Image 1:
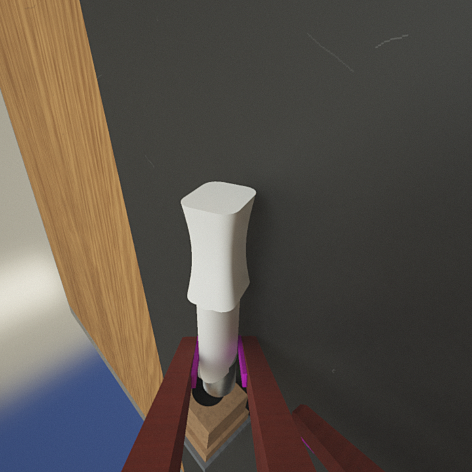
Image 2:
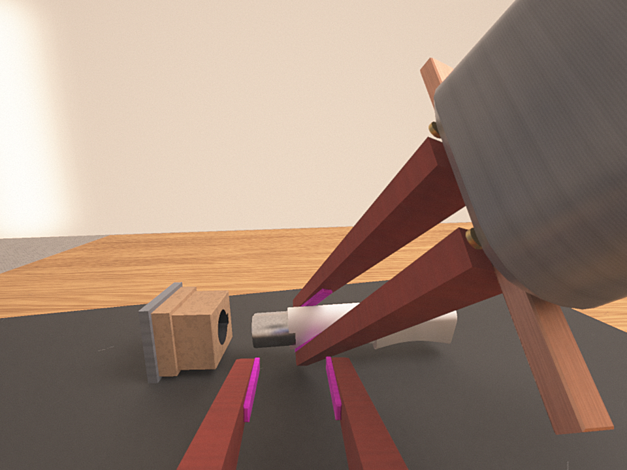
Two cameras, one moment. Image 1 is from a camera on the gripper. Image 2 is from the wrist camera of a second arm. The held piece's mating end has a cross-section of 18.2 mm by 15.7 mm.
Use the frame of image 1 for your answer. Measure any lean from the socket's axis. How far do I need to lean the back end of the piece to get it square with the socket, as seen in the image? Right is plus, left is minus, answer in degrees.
5°
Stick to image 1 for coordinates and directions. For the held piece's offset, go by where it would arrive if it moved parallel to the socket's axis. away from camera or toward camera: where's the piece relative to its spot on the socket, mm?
toward camera, 4.9 mm
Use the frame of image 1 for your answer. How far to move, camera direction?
4.9 mm away from the camera.
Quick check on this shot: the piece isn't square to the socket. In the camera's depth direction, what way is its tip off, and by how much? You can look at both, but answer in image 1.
Toward the camera, 4°
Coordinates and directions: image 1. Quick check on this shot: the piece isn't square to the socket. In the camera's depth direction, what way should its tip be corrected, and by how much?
Away from the camera, 4°
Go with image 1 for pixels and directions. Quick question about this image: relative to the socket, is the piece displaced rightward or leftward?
It's displaced rightward.
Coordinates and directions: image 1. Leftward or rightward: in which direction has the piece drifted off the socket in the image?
Rightward
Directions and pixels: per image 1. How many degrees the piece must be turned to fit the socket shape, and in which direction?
21° clockwise
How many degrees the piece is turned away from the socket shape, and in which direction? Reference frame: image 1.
21° counterclockwise
